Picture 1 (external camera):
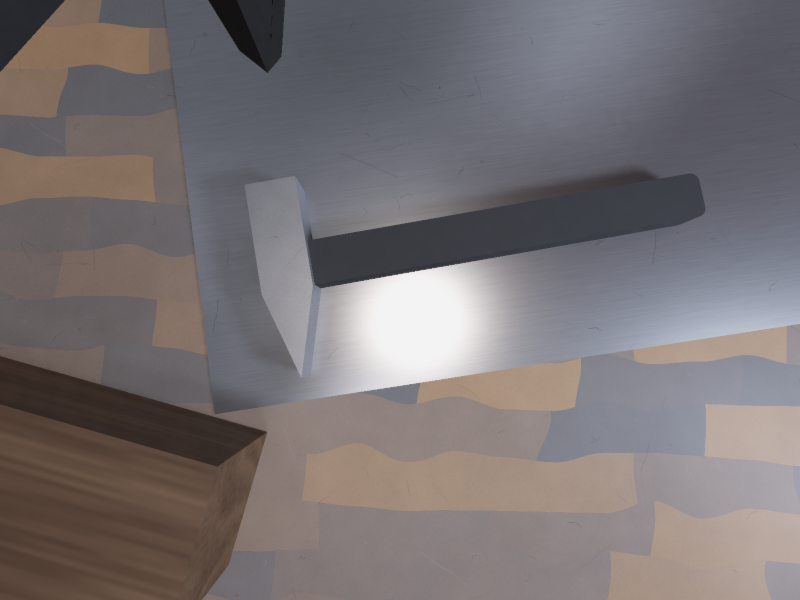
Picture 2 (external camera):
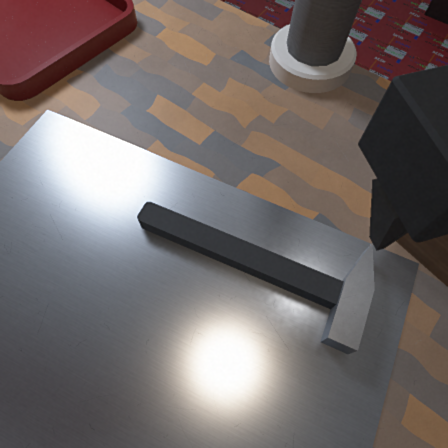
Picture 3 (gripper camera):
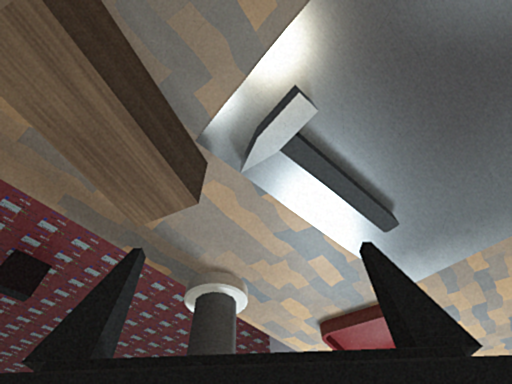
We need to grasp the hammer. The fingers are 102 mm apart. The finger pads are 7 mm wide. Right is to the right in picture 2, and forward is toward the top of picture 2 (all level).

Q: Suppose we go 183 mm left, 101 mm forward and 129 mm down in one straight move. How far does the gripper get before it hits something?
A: All the way
